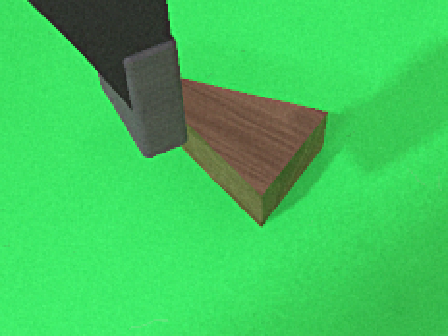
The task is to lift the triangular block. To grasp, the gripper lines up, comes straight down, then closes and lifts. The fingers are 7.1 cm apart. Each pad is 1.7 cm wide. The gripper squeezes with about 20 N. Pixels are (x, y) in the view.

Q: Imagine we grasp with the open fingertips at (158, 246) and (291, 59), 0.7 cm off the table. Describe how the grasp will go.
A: It's held firmly, and lifts cleanly.
